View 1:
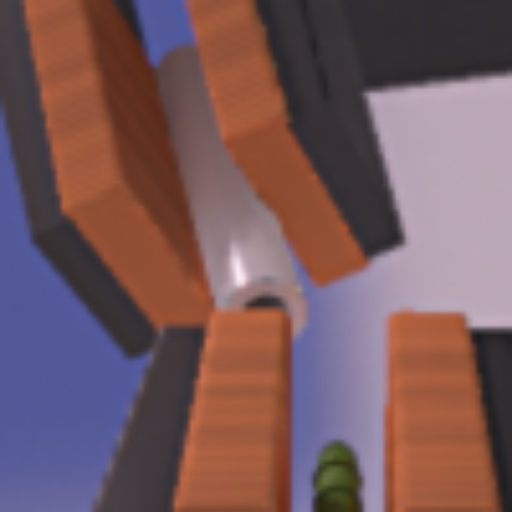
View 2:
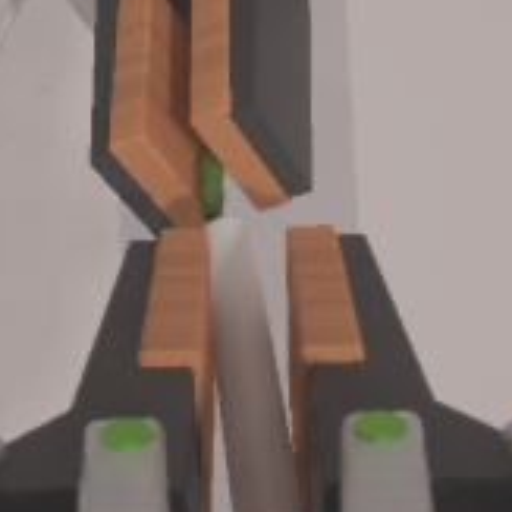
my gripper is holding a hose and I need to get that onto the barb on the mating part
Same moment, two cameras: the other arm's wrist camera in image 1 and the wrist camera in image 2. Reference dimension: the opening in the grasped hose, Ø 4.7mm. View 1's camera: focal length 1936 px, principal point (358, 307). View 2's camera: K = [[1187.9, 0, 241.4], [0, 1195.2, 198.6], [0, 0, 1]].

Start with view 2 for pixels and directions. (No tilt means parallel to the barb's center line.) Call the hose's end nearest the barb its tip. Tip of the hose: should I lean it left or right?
Right.

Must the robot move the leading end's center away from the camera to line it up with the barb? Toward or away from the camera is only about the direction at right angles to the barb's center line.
Yes

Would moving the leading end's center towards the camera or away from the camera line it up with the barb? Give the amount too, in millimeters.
10.5 mm away

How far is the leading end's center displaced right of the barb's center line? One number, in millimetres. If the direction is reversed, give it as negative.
2.2

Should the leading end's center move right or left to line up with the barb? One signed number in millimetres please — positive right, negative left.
-2.2

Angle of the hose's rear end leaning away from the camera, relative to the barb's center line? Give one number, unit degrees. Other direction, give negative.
-15

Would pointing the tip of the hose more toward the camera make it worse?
No

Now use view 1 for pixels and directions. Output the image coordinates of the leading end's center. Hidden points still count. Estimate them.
(264, 317)

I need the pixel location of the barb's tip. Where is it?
(337, 458)

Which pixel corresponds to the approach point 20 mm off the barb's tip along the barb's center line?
(338, 371)

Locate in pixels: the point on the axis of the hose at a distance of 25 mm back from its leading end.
(225, 190)

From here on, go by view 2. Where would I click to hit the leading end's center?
(226, 238)

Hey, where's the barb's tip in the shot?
(211, 217)

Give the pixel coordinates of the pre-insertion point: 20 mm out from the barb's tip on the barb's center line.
(211, 325)

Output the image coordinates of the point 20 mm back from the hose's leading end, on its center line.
(240, 333)

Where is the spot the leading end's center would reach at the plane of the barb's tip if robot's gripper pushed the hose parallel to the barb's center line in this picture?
(225, 173)

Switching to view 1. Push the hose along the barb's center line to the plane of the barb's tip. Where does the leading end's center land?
(259, 366)
